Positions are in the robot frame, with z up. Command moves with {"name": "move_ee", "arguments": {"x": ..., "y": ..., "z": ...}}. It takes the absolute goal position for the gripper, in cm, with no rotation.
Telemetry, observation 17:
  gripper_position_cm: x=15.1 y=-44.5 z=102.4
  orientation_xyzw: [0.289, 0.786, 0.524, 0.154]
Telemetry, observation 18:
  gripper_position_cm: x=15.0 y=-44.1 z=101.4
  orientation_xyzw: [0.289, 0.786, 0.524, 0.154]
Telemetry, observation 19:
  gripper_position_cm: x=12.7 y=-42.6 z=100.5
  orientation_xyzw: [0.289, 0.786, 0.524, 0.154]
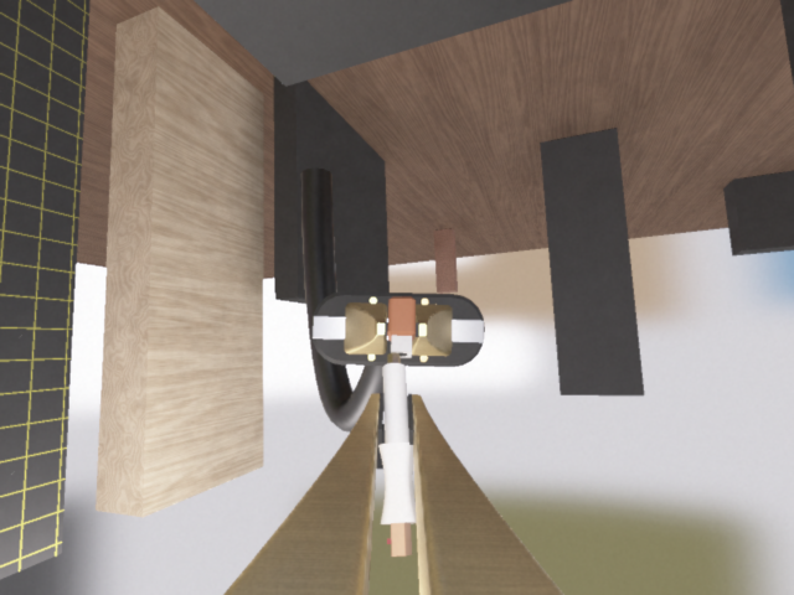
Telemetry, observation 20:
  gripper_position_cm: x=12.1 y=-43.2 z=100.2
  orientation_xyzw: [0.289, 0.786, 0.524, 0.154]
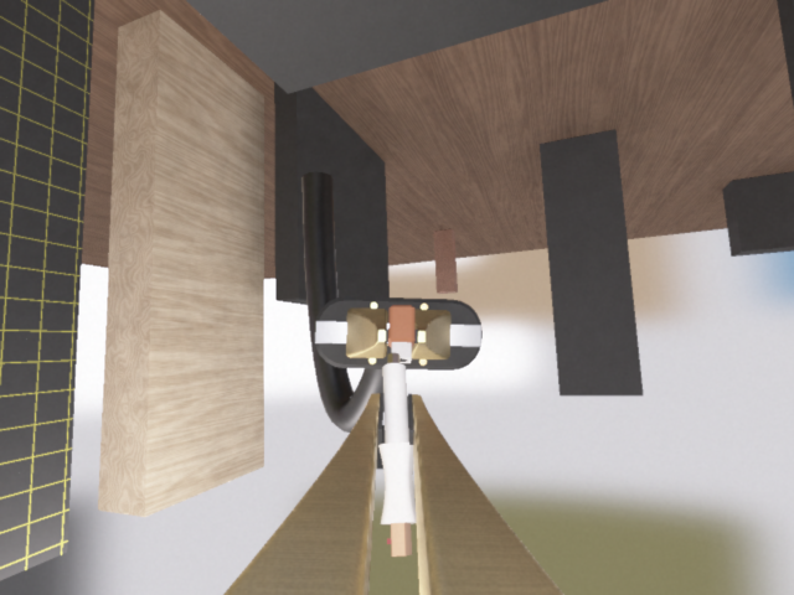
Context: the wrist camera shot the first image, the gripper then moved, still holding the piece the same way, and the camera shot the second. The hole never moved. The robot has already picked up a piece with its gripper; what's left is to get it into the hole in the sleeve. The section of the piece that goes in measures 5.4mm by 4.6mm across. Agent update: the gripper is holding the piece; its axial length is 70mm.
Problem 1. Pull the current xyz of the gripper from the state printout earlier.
x=12.1 y=-43.2 z=100.2
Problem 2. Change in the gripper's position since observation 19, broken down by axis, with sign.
x=-0.6 y=-0.6 z=-0.3
